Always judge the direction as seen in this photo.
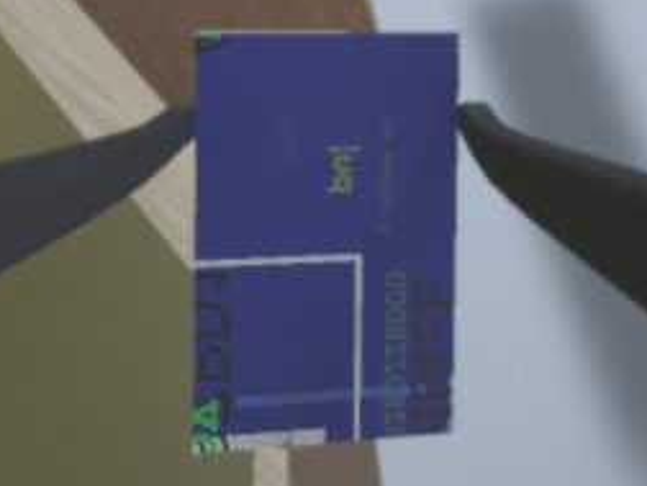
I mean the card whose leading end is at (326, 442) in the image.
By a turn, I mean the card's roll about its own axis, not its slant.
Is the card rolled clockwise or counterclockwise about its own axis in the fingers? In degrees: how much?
Counterclockwise, 6°
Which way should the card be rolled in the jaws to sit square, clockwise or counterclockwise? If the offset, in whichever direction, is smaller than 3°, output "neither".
Clockwise
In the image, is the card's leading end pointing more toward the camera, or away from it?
Away
